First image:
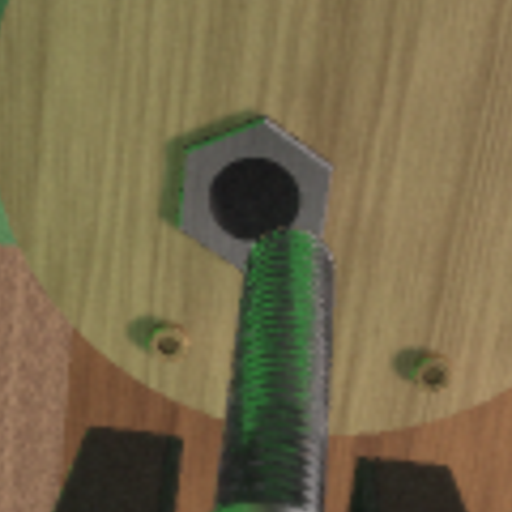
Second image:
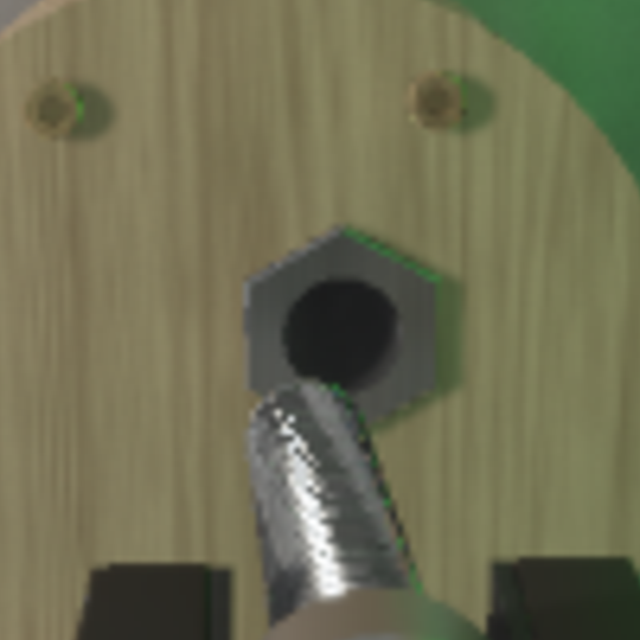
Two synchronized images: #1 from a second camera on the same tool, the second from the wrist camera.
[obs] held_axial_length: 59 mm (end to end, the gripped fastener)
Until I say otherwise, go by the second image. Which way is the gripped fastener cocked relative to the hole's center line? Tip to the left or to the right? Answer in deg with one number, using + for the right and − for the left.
-2
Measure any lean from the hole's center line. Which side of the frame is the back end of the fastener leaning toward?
Right
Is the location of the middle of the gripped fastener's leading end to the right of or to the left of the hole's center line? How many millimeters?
Left, 4.5 mm
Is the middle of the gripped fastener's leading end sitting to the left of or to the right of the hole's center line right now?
Left
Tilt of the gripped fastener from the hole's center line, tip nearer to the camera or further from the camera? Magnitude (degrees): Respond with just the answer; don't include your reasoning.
Further, 1°
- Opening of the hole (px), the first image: (254, 200)
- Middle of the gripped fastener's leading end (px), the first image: (290, 266)
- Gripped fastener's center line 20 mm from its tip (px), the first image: (281, 366)
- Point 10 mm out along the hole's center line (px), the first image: (251, 238)
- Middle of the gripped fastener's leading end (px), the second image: (306, 436)
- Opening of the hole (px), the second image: (342, 336)
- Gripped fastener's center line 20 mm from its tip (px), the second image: (326, 521)
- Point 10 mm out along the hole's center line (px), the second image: (349, 367)
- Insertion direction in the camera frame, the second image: [0.01, -0.22, 0.98]
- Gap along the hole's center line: 20.4 mm
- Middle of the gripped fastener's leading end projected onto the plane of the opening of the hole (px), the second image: (297, 365)
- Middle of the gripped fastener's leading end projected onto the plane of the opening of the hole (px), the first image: (291, 183)
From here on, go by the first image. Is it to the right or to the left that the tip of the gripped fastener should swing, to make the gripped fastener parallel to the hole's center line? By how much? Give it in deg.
Left, 2°
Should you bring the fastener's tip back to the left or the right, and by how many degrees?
The left, 2°
